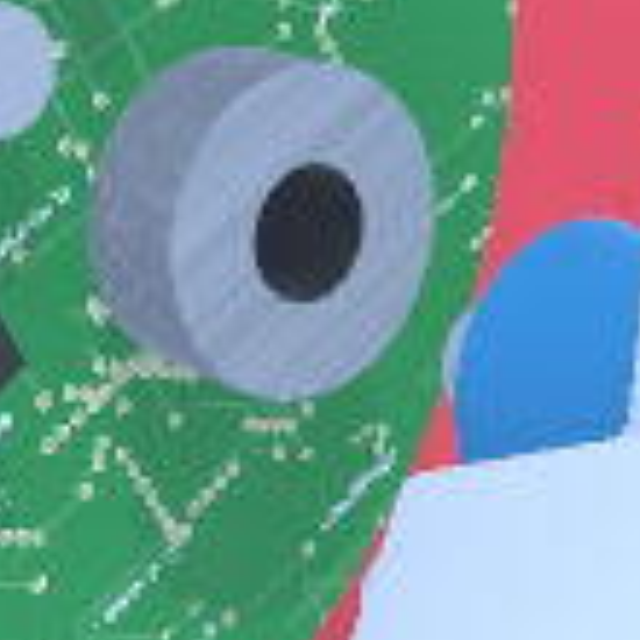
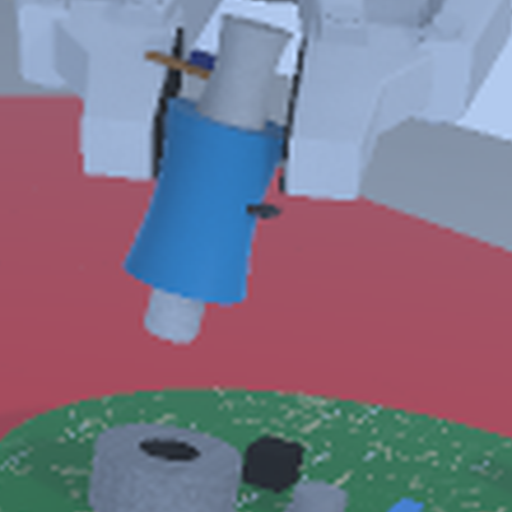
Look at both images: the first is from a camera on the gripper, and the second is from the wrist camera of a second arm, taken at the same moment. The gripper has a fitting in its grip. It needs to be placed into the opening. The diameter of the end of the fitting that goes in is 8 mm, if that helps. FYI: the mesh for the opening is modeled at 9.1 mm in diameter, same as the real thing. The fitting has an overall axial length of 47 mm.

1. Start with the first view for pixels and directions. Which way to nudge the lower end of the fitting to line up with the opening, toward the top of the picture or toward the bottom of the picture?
Up
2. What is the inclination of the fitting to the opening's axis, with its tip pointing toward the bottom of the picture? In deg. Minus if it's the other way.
3
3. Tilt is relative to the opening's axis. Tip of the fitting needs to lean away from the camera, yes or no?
No
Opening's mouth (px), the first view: [310, 233]
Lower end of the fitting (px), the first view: [490, 360]
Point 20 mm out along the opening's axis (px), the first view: [533, 298]
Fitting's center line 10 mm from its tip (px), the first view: [606, 389]
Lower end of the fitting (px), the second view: [169, 332]
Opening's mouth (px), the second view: [169, 449]
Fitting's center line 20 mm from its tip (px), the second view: [205, 205]
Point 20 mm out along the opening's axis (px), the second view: [188, 321]
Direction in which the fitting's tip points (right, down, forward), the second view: [-0.25, 0.92, 0.29]
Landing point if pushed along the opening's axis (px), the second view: [153, 439]
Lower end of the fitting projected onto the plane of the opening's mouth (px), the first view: [308, 301]
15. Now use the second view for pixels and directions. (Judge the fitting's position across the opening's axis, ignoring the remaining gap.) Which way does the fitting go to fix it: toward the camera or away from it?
Toward the camera, 3.6 mm.
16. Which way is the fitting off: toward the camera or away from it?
Away from the camera, 3.6 mm.
